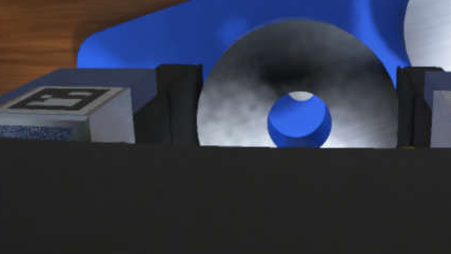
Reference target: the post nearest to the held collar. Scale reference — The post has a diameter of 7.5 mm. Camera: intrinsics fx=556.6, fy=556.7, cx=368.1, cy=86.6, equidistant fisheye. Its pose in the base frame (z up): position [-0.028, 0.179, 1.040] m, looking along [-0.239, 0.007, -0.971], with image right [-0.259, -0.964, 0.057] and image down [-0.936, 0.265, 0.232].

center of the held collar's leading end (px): (296, 108)
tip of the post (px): (301, 86)
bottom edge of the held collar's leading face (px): (300, 194)
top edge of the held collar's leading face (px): (293, 16)
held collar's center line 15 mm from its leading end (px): (299, 122)
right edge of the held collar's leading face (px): (386, 105)
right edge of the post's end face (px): (315, 86)
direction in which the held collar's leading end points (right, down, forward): [-0.17, -0.17, 0.97]
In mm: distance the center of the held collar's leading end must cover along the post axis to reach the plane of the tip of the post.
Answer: Unclear from nearly end-on: probably 0 to 12 mm. A look from the side would help.
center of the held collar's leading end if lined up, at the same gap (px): (300, 89)
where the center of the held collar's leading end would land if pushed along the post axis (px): (297, 105)
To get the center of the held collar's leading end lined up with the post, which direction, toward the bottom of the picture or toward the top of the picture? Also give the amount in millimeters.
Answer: up, 5.0 mm
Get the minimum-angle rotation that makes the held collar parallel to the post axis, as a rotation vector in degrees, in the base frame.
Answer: [-7, -1, 0]
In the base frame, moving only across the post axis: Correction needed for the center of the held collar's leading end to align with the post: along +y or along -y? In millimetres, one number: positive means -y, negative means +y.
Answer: +2.5
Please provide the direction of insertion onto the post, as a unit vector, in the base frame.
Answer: [0.00, 0.00, -1.00]
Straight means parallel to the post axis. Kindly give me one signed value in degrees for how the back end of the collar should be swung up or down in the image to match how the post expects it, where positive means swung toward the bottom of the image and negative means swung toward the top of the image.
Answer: +3°
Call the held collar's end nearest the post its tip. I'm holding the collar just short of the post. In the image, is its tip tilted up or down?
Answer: Down
